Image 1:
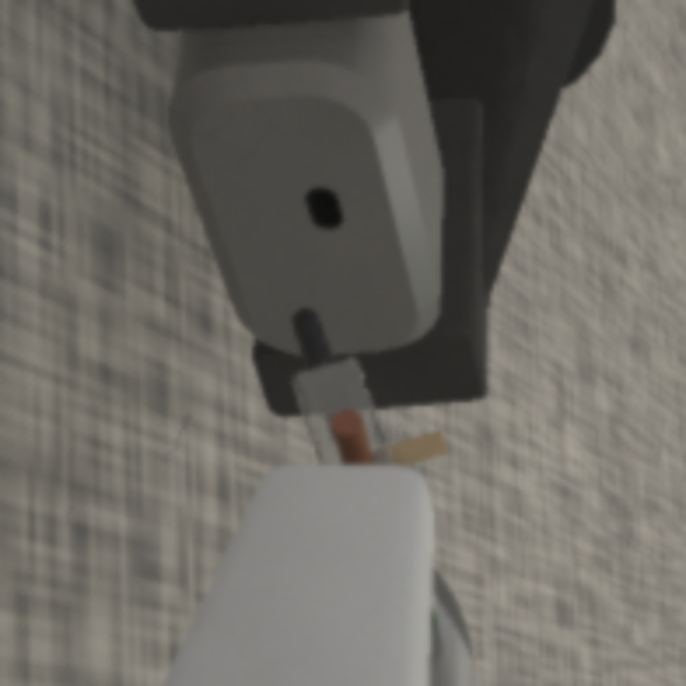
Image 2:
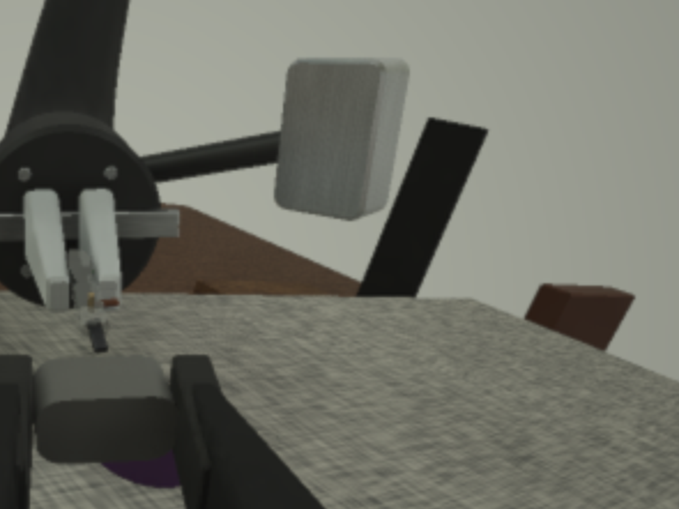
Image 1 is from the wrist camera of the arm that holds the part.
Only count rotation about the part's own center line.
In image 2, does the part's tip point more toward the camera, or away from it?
toward
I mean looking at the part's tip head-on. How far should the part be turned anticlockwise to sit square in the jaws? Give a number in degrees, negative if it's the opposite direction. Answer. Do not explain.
0
